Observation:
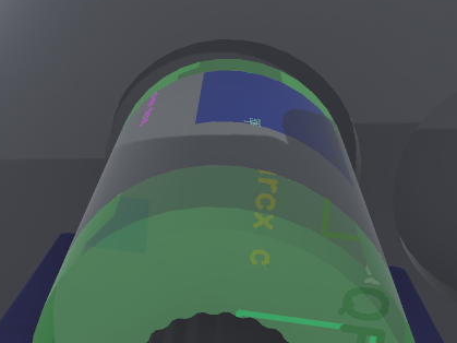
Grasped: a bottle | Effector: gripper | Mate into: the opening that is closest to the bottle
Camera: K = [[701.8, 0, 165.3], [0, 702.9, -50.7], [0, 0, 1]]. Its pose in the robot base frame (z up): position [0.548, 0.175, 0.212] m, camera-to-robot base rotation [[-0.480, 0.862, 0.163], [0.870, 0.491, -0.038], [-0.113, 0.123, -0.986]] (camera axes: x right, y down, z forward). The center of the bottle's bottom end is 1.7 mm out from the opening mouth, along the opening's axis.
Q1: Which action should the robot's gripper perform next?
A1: It's lined up and straight, so guide it straight in.
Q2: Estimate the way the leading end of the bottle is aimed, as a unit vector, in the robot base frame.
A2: [0.00, -0.01, -1.00]
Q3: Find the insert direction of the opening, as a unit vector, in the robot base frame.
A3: [0.00, 0.00, -1.00]
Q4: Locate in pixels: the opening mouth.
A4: [230, 164]
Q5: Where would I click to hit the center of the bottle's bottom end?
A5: [230, 167]
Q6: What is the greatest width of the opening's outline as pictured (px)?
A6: 258 px
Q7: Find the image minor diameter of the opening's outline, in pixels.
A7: 241 px
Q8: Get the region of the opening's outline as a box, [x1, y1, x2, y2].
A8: [105, 39, 361, 283]
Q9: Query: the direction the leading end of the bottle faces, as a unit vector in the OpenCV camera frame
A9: [0.11, -0.13, 0.99]
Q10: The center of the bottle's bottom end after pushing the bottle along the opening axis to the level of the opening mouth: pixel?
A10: [230, 164]
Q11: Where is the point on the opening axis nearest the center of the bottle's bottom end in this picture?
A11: [230, 167]
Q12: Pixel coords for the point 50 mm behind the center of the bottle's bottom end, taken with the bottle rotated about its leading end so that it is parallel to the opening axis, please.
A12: [223, 293]
